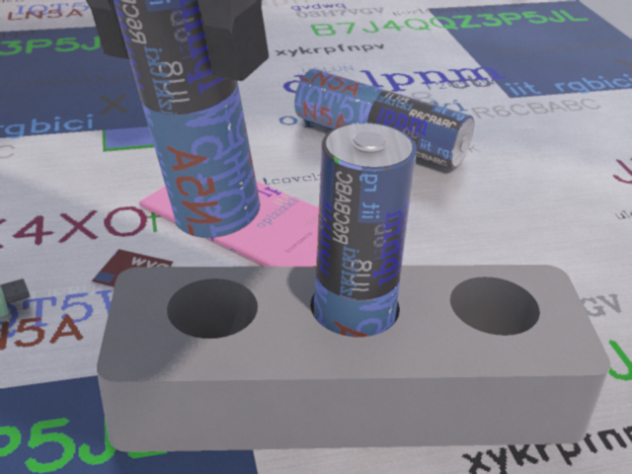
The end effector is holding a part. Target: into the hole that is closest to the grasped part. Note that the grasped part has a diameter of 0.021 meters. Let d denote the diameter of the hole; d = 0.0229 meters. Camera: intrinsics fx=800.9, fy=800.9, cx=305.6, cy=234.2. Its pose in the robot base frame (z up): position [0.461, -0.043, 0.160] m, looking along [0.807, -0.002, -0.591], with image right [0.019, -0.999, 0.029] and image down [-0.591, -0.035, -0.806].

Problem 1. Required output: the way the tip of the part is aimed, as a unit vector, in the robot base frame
[0.07, -0.14, -0.99]
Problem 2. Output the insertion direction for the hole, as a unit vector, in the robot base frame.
[0.00, 0.00, -1.00]
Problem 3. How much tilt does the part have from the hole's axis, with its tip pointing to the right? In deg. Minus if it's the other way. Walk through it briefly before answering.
Tip at (217, 210)
50 mm back along its center line: (172, 17)
If it were straight, that would be at (208, 9)
The difference has a component of 36.4 px to the left
At about 4.98 px/mm, that's 36.4 / 4.98 = 7.3 mm
Its top leans asin(7.3 / 50) = 8° that way, so its tip points to the right
Answer: 8
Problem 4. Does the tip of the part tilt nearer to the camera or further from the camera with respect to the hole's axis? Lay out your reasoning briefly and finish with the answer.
If it were straight, the part would be seen about 55° from end-on
It's seen about 53° from end-on
Its top leans 55 - 53 = 2° nearer to the camera, so its tip points further from the camera
Answer: Further
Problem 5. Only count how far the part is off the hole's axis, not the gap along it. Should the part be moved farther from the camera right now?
No
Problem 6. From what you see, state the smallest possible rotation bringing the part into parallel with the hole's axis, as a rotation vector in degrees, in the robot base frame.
[8, 4, 0]
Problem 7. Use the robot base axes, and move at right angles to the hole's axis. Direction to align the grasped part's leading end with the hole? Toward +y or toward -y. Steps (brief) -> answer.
Move to the right ≈ -2.4 mm, along [0.14, -0.99, 0.00]
Move further from the camera ≈ -6.4 mm, along [0.99, 0.14, 0.00]
y: -2.4 × -0.99 + -6.4 × 0.14 = 1.5 mm
Answer: +y
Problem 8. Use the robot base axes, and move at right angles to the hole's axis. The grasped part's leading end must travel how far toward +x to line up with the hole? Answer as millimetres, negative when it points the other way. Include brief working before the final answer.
Move to the right ≈ -2.4 mm, along [0.14, -0.99, 0.00]
Move further from the camera ≈ -6.4 mm, along [0.99, 0.14, 0.00]
x: -2.4 × 0.14 + -6.4 × 0.99 = -6.7 mm
Answer: -6.7
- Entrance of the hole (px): (212, 307)
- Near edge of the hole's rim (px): (213, 338)
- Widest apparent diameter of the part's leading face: 87 px
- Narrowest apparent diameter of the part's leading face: 52 px
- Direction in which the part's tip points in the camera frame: [0.11, 0.76, 0.64]
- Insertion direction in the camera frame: [-0.03, 0.81, 0.59]
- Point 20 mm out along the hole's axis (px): (209, 244)
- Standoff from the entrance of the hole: 25.1 mm
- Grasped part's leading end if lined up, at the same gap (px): (208, 226)
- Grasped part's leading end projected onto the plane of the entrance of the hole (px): (221, 290)
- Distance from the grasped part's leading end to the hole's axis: 6.8 mm
